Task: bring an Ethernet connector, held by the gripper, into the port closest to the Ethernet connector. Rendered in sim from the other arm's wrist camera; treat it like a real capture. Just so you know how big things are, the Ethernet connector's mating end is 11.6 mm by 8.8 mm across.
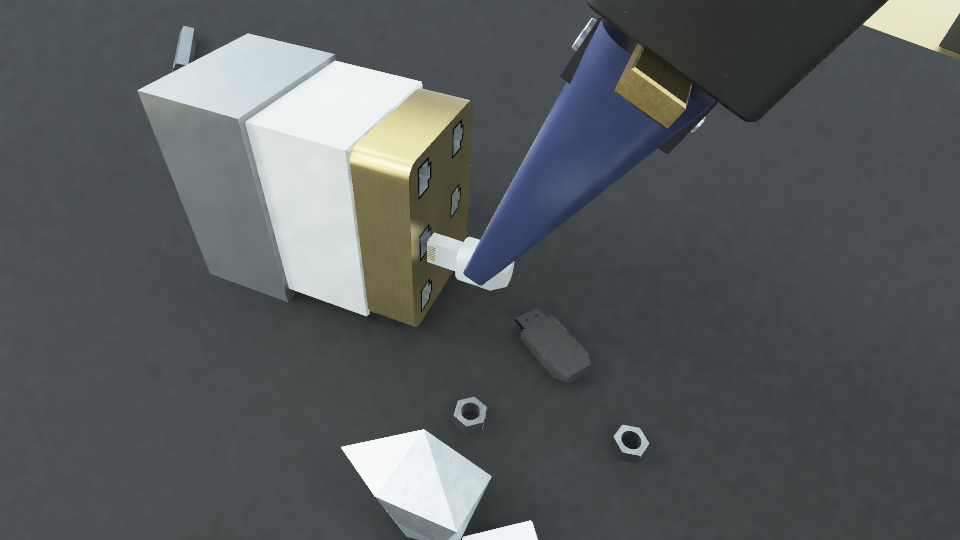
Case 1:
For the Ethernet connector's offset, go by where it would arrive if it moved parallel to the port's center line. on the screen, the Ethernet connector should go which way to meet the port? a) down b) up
b
